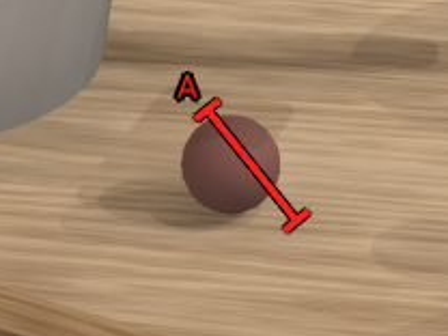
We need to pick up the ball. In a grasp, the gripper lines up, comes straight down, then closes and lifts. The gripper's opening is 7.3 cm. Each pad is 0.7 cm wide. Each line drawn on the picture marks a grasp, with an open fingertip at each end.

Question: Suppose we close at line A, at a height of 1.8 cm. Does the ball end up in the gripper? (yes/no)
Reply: yes
